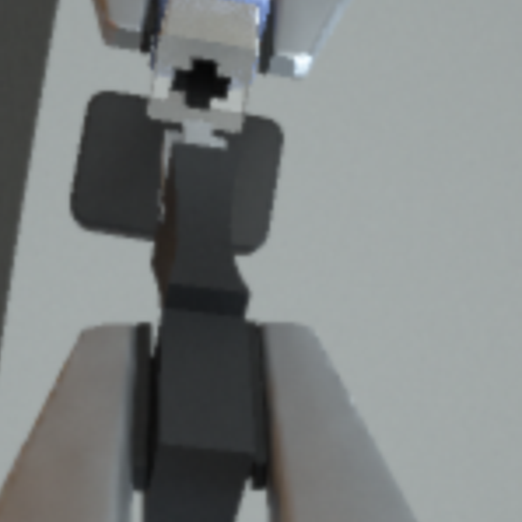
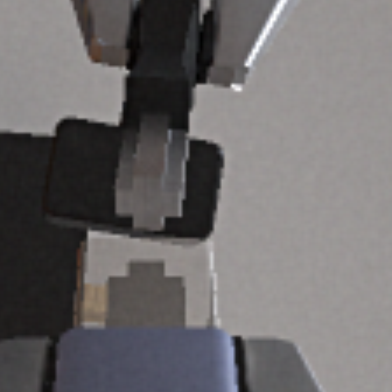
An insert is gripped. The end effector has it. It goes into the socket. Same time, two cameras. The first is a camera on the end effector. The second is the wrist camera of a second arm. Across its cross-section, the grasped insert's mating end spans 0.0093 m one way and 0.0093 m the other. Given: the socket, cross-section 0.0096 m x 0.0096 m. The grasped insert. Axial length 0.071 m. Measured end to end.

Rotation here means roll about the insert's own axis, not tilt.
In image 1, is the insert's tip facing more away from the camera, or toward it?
Away
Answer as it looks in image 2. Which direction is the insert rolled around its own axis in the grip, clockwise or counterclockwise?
Counterclockwise
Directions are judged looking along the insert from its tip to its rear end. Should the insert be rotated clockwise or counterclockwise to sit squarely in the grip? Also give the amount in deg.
10° clockwise
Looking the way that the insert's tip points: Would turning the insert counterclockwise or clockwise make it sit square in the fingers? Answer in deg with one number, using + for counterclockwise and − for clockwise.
+10
